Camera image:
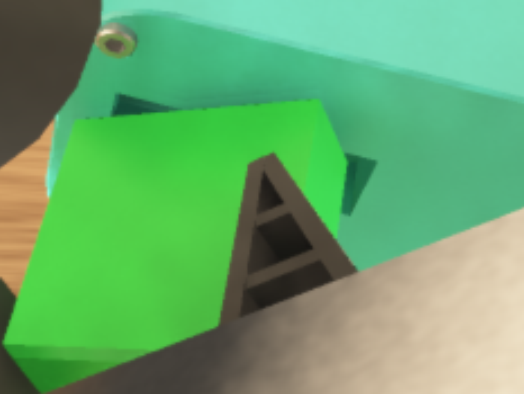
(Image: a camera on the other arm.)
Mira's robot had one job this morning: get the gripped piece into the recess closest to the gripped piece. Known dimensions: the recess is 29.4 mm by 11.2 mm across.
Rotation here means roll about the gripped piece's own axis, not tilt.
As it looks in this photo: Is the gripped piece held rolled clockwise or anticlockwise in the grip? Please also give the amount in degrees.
clockwise, 14°
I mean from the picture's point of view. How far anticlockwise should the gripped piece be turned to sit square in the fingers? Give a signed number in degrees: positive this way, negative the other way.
14
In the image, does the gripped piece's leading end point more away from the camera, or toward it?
away
